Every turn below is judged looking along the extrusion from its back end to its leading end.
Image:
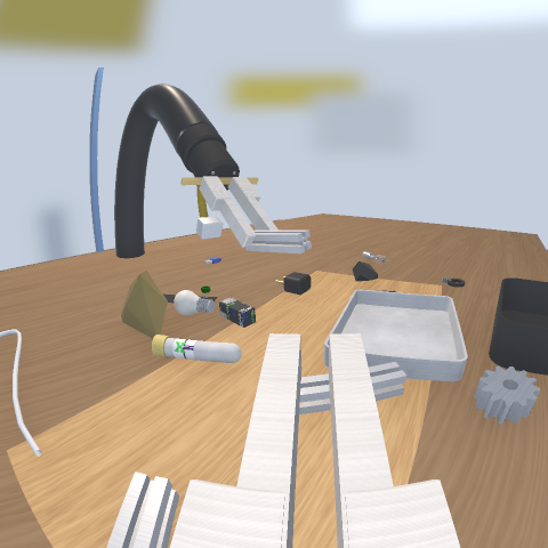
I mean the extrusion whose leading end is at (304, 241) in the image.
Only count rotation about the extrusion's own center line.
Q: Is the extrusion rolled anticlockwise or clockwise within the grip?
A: clockwise
